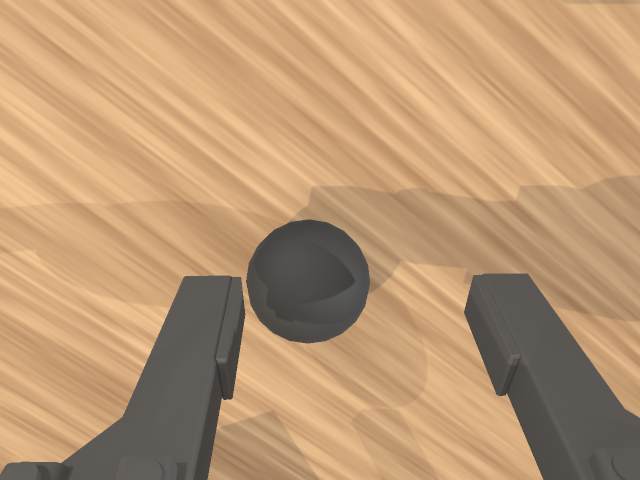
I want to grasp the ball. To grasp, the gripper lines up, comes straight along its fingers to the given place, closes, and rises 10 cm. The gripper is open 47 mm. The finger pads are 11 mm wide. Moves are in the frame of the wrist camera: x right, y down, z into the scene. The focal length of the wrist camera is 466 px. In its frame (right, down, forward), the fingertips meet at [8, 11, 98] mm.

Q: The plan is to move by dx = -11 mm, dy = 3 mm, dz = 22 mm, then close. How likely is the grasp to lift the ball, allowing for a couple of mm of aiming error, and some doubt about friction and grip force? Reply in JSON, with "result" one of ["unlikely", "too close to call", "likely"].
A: {"result": "too close to call"}

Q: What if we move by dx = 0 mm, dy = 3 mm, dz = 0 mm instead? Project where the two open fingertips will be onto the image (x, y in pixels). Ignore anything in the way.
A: [243, 308] and [467, 306]

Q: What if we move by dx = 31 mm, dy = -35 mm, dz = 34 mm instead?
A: [373, 157] and [538, 157]

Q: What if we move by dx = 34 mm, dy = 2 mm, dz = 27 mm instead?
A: [389, 291] and [564, 289]

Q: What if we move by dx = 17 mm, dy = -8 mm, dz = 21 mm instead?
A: [325, 255] and [510, 254]

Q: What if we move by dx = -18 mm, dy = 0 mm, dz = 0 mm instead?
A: [156, 295] and [381, 293]

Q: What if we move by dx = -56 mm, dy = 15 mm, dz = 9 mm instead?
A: [2, 356] and [210, 353]
